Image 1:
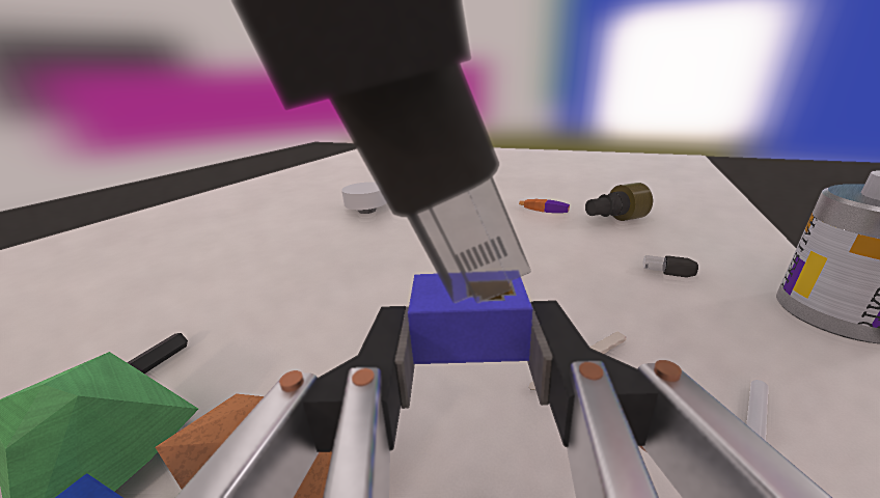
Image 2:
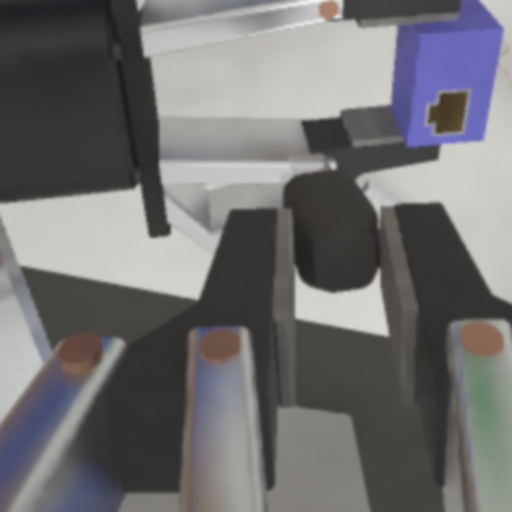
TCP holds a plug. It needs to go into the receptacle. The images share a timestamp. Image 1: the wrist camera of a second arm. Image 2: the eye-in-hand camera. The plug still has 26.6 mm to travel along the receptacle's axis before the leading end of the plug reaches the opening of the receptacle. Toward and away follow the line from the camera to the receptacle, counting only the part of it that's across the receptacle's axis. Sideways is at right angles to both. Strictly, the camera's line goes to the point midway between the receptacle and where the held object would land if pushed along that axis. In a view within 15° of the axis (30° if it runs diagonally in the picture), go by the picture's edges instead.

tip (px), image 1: [489, 277]
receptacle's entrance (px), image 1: [489, 288]
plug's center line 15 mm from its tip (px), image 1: [446, 186]
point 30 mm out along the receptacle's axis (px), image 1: [490, 183]
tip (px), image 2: [308, 182]
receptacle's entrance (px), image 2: [451, 112]
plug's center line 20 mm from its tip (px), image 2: [325, 219]
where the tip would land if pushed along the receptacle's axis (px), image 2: [292, 108]
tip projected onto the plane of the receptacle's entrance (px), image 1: [488, 404]
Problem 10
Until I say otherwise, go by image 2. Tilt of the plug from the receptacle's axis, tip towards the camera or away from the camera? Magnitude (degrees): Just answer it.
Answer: 20.4° away
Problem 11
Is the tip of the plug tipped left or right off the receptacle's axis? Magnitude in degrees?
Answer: 8.7° left
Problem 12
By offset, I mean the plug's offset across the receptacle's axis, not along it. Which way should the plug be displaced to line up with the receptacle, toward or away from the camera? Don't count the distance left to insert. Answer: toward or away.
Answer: away
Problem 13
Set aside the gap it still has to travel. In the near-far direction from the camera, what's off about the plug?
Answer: It's too near the camera.
